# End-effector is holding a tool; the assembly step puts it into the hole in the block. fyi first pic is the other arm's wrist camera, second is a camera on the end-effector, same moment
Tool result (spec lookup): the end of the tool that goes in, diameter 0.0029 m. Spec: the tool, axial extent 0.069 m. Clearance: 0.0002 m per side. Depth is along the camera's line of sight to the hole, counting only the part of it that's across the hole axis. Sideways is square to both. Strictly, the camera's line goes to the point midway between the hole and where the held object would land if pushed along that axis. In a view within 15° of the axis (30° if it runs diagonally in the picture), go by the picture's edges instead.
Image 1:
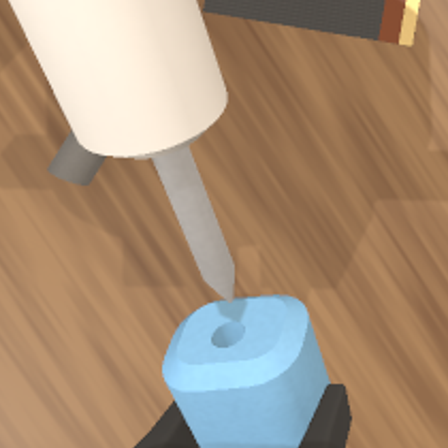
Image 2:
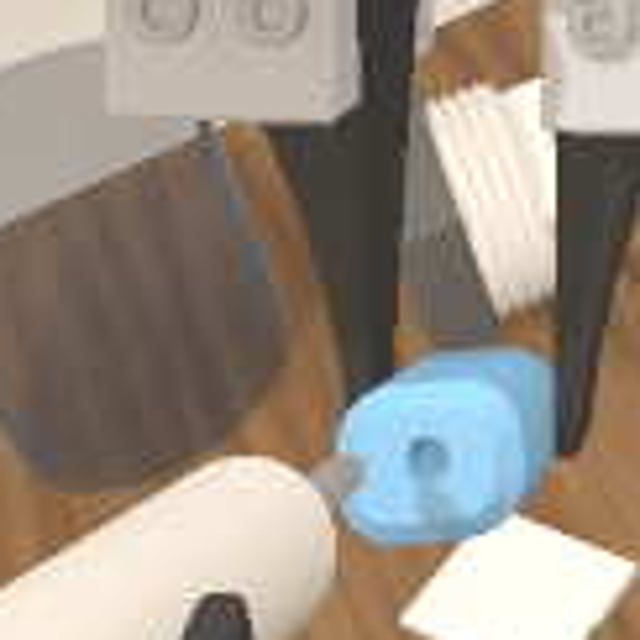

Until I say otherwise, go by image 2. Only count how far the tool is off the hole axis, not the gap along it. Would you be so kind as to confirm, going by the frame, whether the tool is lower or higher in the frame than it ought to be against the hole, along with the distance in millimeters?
Higher, 2 mm
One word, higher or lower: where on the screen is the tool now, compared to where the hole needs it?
higher
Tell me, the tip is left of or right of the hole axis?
Left
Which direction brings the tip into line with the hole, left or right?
Right
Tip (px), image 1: (230, 301)
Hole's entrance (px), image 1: (228, 334)
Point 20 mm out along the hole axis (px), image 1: (171, 200)
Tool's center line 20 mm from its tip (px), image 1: (169, 149)
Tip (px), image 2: (362, 460)
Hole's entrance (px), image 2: (427, 459)
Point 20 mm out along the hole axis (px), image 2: (347, 529)
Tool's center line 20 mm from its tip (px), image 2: (265, 534)
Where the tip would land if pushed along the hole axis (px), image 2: (392, 437)
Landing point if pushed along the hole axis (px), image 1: (249, 346)
